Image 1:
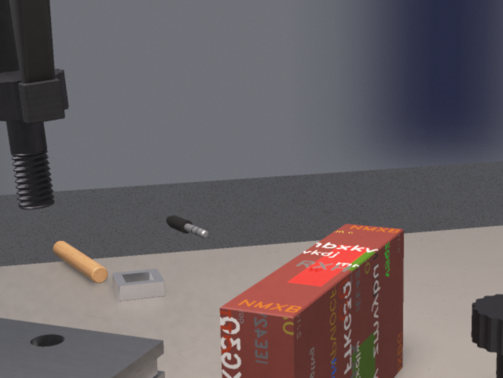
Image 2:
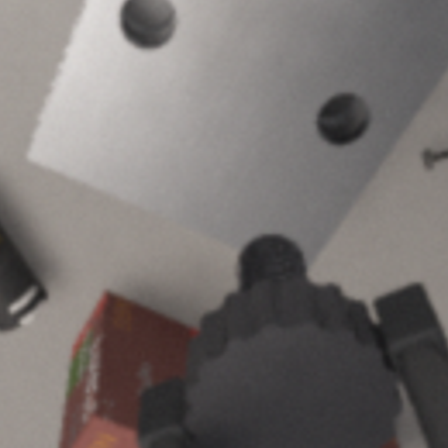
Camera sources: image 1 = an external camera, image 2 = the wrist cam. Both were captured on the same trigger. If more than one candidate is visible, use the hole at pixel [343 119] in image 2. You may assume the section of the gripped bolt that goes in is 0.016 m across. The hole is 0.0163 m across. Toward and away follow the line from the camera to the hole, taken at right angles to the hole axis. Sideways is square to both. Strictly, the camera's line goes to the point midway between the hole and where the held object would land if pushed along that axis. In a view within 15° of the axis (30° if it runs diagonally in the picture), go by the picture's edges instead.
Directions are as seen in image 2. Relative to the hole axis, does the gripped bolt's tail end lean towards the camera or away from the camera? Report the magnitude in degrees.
Towards, 4 degrees
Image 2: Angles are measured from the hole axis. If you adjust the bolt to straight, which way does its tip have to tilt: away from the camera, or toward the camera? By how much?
Toward the camera, 4 degrees
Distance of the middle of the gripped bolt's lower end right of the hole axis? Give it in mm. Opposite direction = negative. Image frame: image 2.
-29.0
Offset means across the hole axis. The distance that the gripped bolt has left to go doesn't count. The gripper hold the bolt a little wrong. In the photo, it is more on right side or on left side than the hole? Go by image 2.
Left side
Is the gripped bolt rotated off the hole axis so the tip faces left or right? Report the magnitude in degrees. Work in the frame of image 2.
Right, 1 degree
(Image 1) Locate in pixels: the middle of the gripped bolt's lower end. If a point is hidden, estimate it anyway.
x=37, y=205
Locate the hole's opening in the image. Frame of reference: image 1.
x=47, y=340
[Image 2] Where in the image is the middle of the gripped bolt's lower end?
x=269, y=262
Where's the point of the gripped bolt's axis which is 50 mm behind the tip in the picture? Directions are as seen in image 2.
x=289, y=391
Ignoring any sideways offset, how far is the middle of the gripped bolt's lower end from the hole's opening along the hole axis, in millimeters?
73.3 mm
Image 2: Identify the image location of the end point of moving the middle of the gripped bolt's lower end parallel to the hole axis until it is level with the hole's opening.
x=244, y=135
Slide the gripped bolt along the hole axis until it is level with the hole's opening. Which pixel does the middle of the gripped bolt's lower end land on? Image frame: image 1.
x=48, y=363
